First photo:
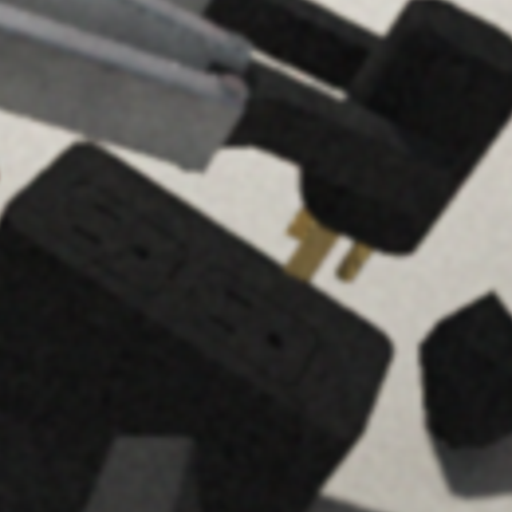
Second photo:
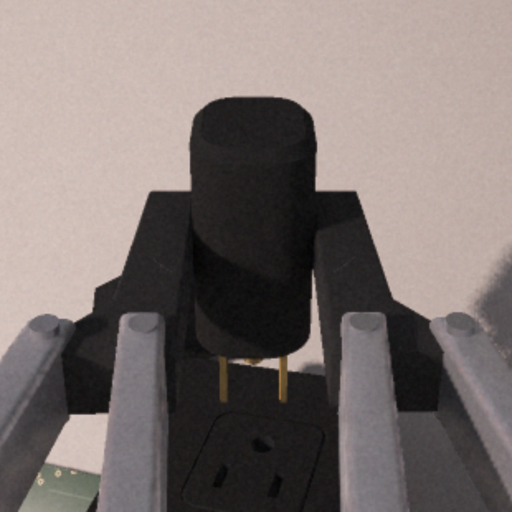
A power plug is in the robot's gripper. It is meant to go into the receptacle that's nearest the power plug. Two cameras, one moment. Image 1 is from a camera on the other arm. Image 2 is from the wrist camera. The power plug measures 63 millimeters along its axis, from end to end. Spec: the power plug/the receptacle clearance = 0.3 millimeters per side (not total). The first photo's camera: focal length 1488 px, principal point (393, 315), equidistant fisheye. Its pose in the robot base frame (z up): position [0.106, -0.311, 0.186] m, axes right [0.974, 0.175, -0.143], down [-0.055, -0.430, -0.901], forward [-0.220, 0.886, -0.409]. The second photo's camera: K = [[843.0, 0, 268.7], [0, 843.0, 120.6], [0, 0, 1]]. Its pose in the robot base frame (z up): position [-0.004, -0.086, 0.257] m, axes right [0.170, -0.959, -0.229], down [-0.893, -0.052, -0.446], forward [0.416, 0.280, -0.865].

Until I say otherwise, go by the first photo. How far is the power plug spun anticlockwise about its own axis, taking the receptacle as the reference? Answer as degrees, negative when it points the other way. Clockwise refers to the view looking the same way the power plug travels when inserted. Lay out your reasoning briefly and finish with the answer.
Across its tip, its midline runs from (283, 251) to (352, 281)
Matched to the receptacle, that would run from (285, 245) to (350, 287)
So it's rolled about 17° anticlockwise
Answer: 17
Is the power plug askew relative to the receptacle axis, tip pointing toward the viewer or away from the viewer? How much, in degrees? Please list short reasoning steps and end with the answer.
If it were straight, the power plug would be seen about 63° from end-on
It's seen about 59° from end-on
Its rear end leans 63 - 59 = 4° toward the viewer, so its tip points away from the viewer
Answer: Away, 4°
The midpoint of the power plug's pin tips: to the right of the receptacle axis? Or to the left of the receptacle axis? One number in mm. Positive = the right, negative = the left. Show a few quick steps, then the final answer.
Tip at (317, 266), receptacle at (251, 324)
Gap along the axis ≈ 20.3 mm
Pushed straight in, it lands at (270, 335)
Its miss has a component of 22.2 px to the right
Scale that way ≈ 4.63 px/mm
Offset = 22.2 / 4.63 = 4.8 mm
Answer: 4.8
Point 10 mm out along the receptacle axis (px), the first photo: (274, 290)
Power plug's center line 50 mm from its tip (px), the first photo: (442, 84)
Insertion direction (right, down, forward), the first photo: [-0.53, 0.72, 0.45]
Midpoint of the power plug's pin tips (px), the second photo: (253, 376)
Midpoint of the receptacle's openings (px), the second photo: (255, 462)
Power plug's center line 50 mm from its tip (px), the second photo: (253, 178)
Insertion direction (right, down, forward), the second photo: [0.06, 0.92, 0.38]
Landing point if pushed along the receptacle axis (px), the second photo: (259, 447)
